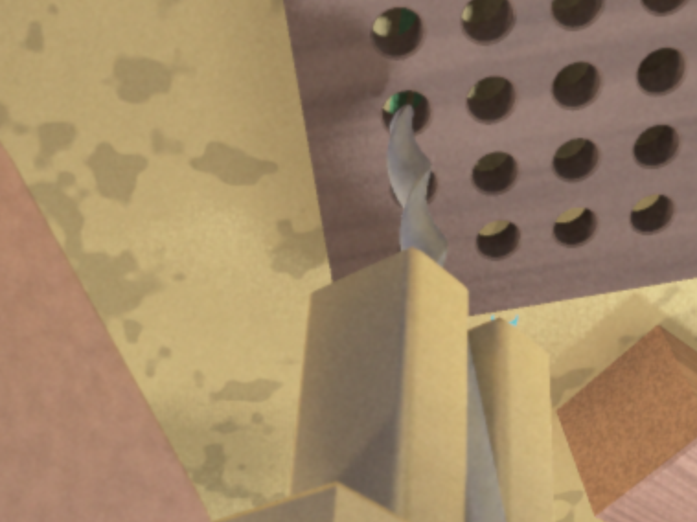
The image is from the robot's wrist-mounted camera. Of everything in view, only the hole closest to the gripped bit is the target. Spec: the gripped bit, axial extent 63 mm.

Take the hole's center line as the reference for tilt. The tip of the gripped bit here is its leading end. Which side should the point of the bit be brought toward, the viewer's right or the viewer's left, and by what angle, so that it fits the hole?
The viewer's left, 3.8°

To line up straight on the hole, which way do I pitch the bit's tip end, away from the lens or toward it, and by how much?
Away from the lens, 9.2°

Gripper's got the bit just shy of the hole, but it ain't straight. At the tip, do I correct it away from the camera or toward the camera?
Away

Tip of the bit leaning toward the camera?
Yes

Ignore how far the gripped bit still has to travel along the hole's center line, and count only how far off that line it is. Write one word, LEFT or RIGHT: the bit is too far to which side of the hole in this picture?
LEFT

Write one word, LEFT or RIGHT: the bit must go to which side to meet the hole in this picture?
RIGHT

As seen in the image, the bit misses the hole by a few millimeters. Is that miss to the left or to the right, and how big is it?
To the left, 1.0 mm

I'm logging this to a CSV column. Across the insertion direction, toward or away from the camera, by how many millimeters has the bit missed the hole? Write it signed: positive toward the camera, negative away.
3.1
